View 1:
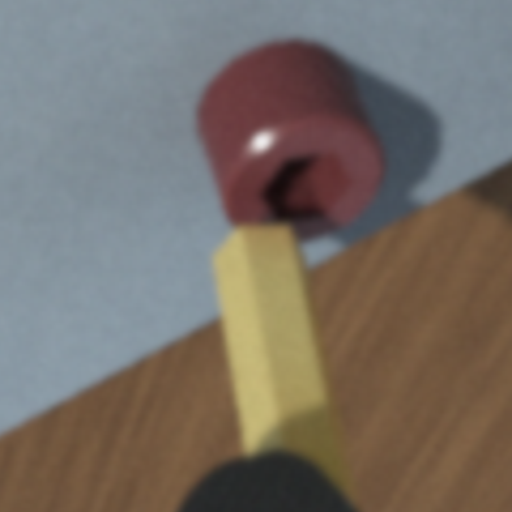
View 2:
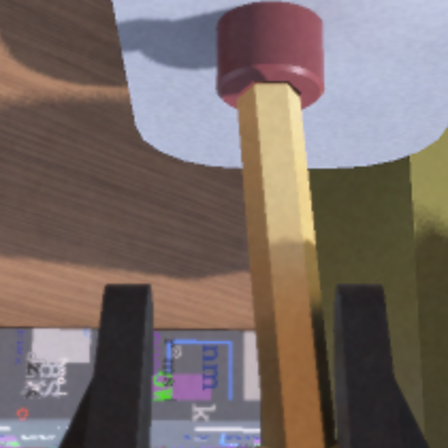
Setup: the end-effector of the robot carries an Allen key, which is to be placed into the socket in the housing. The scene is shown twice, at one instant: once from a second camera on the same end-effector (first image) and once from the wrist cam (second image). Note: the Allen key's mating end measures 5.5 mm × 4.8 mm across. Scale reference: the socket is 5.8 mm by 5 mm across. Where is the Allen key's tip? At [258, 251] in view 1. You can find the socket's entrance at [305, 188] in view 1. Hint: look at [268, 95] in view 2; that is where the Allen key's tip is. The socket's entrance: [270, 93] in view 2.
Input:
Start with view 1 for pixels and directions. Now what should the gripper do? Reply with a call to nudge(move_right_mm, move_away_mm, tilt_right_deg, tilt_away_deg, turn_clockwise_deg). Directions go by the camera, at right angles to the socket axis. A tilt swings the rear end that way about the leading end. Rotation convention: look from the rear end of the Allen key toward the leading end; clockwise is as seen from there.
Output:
nudge(3.8, -1.1, 6, 3, -4)
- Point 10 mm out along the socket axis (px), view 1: [354, 318]
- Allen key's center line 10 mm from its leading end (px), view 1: [284, 384]
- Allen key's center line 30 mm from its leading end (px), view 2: [299, 431]
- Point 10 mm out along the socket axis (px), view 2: [271, 195]
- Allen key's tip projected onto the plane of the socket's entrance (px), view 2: [267, 73]
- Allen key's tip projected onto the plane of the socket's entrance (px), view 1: [248, 224]
